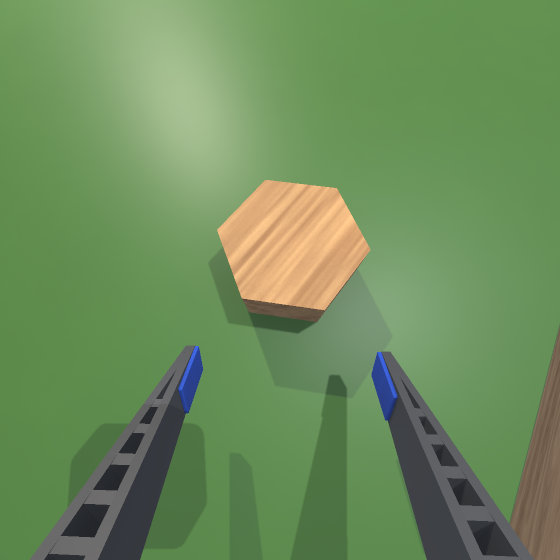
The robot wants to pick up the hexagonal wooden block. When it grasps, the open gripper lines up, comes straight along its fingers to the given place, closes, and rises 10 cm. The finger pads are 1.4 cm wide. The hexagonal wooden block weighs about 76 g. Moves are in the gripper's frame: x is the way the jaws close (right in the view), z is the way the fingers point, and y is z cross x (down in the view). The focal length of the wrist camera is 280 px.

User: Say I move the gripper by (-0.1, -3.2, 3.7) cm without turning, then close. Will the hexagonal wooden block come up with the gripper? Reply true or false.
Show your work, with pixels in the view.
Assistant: Open fingertips: (211, 253) and (364, 257)
Their height above the table: 3.6 cm
Way in: clear.
The fingers overlap it by 0.2 cm from their tips.
They meet a corner or a slope.
That's too steep for friction to hold.
Answer: false

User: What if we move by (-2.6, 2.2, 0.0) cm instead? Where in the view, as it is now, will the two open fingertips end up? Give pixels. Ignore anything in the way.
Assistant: (153, 388) and (309, 394)

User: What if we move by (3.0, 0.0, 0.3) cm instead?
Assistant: (271, 354) and (441, 360)
